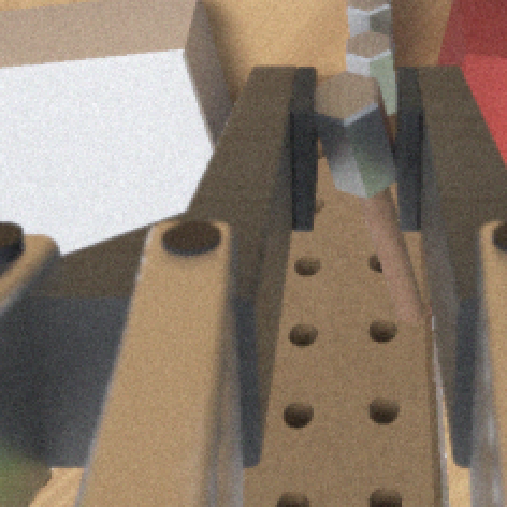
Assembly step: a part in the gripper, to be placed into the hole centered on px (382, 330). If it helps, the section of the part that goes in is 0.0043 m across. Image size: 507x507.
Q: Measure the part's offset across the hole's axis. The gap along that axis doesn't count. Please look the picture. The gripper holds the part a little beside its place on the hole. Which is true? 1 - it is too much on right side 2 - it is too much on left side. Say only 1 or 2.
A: 1
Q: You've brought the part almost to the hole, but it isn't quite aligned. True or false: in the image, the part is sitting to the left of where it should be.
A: False
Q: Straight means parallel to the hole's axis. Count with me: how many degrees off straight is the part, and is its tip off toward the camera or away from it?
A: 4 degrees, away from the camera.
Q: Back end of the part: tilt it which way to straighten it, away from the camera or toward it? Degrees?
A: Away from the camera, 4°
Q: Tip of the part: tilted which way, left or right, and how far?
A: 7° to the right
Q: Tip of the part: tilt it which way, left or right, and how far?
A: 7° to the left
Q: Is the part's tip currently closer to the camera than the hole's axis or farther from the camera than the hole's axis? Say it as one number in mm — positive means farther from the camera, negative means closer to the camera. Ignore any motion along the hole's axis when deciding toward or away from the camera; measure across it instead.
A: -2.0
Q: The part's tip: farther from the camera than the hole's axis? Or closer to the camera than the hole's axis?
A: closer
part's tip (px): (410, 311)
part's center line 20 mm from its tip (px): (386, 233)
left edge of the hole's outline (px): (368, 332)
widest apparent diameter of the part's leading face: 28 px
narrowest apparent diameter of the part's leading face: 24 px
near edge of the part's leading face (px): (412, 323)
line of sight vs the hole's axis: 36°
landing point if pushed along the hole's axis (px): (413, 337)
